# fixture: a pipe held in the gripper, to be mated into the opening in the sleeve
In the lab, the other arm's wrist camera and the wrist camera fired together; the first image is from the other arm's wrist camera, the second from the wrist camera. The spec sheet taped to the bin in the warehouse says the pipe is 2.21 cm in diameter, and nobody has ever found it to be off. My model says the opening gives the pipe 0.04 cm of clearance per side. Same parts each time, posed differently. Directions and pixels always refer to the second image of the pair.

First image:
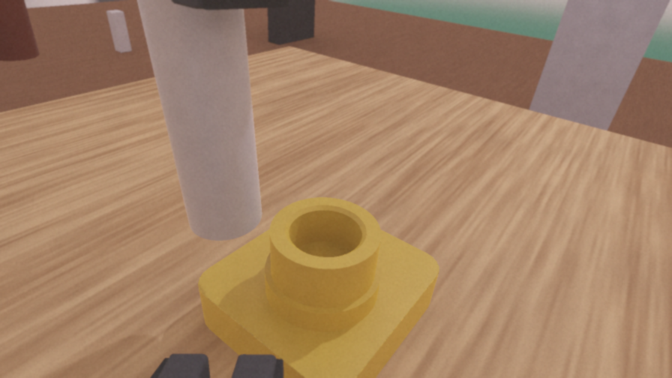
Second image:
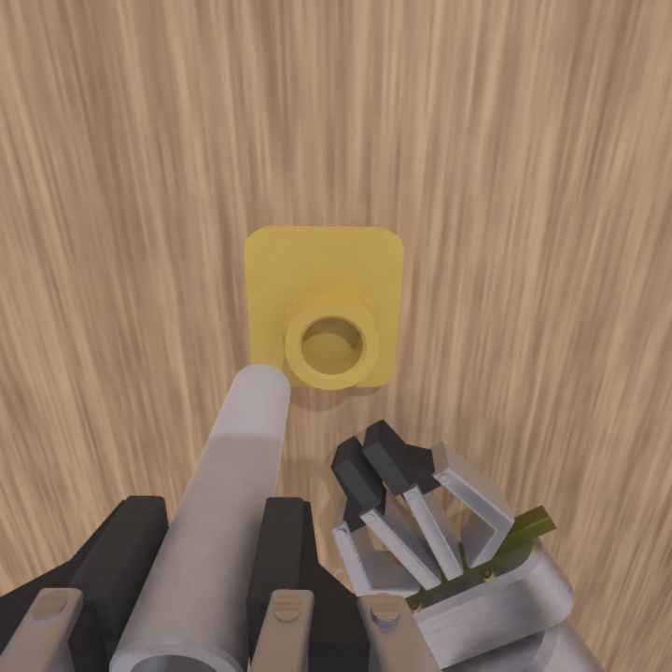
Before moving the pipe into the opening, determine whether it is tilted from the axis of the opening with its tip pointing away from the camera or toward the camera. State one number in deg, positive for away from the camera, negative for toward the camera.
-2

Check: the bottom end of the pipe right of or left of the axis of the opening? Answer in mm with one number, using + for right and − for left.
-23.5

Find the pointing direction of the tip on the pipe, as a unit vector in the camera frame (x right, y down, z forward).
[0.00, -0.39, 0.92]

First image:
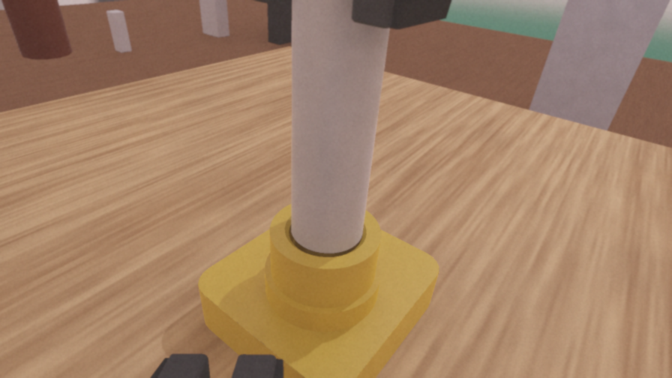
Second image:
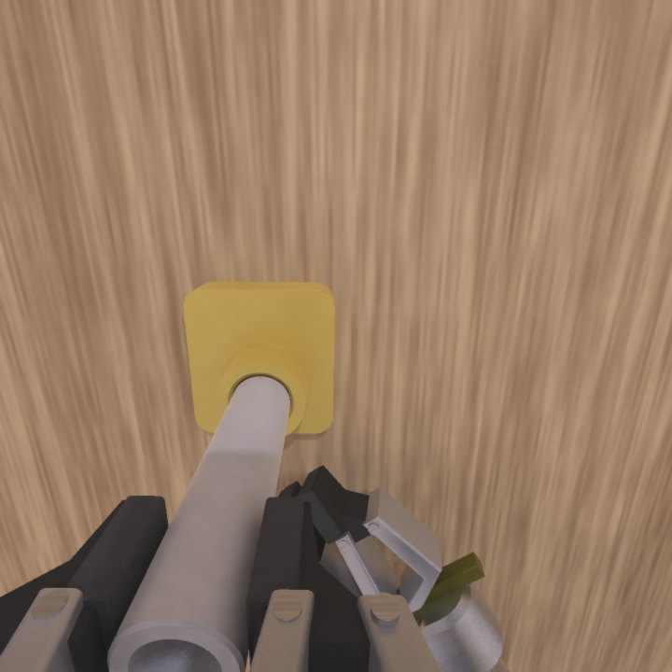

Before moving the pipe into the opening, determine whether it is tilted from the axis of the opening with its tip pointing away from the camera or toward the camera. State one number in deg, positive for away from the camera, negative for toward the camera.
0

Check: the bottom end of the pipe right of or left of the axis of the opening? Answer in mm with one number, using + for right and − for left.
+0.3

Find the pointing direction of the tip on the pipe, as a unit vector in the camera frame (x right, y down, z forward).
[-0.01, -0.31, 0.95]

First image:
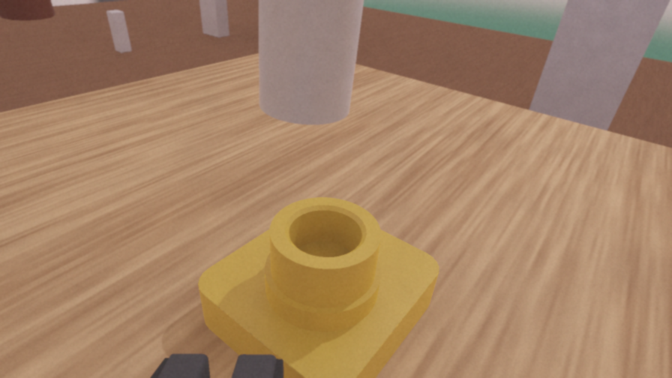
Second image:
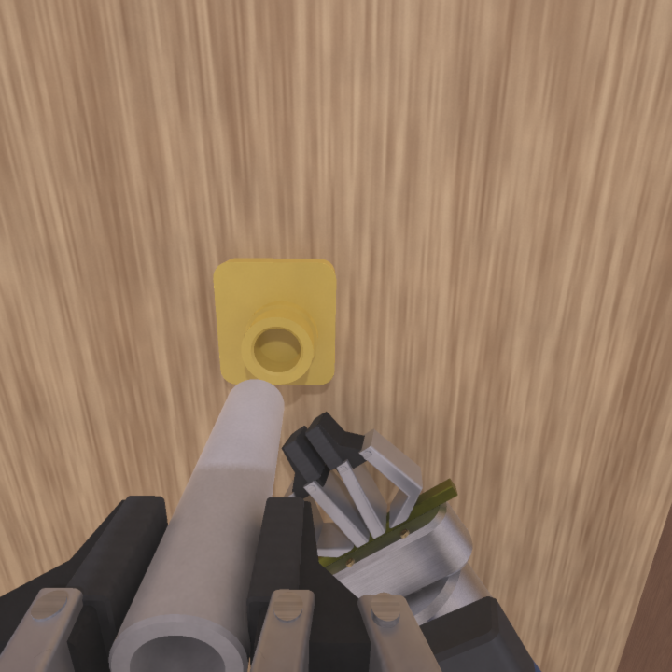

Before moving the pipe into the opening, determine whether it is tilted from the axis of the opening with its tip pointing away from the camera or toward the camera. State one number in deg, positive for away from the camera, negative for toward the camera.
+2

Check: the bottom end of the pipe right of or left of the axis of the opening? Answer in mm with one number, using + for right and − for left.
-1.4

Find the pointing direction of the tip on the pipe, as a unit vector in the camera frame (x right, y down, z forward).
[-0.04, -0.29, 0.96]
